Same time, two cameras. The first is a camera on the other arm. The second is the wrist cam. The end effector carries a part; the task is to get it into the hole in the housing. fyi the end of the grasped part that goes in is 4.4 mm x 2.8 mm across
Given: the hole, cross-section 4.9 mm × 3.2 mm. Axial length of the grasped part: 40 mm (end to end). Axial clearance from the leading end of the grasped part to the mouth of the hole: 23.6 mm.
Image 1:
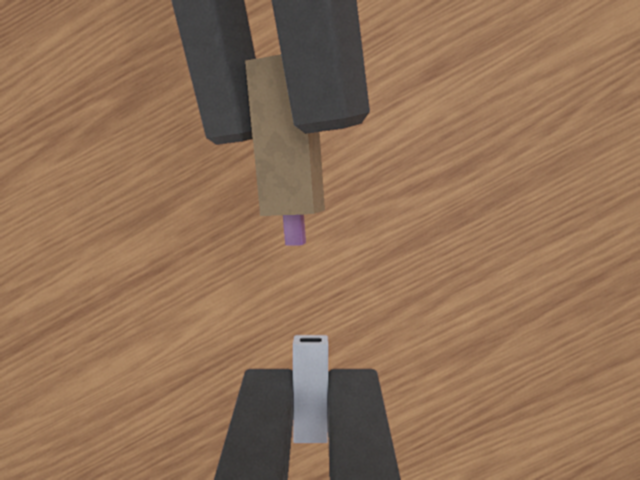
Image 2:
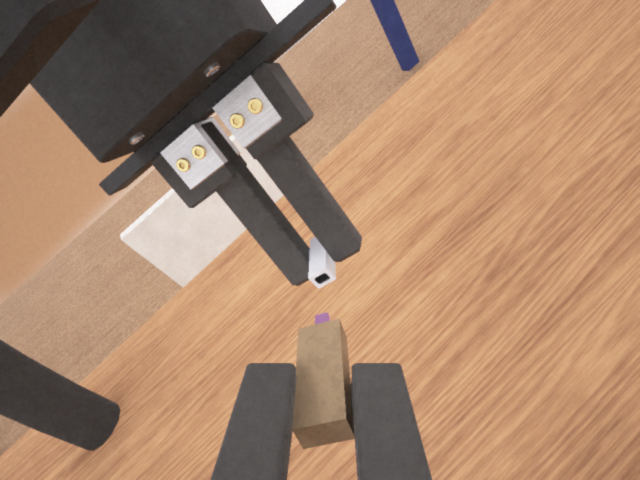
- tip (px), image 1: [295, 244]
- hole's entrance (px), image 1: [310, 339]
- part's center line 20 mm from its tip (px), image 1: [288, 154]
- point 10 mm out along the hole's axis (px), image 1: [310, 299]
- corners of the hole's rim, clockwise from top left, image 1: [300, 337], [320, 337], [320, 342], [300, 342]
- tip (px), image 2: [322, 316]
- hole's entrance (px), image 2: [322, 278]
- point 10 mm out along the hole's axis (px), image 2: [322, 297]
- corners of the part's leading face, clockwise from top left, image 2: [314, 315], [327, 311], [330, 318], [317, 321]
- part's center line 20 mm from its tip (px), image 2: [323, 366]
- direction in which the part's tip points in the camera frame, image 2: [0.00, -0.50, 0.86]
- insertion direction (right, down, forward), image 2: [0.01, -0.59, 0.81]
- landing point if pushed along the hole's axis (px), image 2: [322, 267]
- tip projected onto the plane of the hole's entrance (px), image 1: [296, 345]
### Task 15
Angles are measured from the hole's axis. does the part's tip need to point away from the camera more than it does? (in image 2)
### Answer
no
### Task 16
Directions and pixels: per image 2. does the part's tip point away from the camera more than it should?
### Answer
yes
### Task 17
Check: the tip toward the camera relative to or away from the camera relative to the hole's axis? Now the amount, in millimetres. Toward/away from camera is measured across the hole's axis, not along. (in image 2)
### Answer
5.2 mm toward
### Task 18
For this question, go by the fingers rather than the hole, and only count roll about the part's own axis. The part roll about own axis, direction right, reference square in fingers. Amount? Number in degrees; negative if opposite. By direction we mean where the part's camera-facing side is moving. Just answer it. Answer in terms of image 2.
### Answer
-17
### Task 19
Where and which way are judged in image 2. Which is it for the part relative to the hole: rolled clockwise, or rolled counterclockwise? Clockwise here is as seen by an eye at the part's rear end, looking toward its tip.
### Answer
clockwise
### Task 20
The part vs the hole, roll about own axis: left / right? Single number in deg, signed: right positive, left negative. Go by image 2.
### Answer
19
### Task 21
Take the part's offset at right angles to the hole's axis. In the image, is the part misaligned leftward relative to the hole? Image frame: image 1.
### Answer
Yes
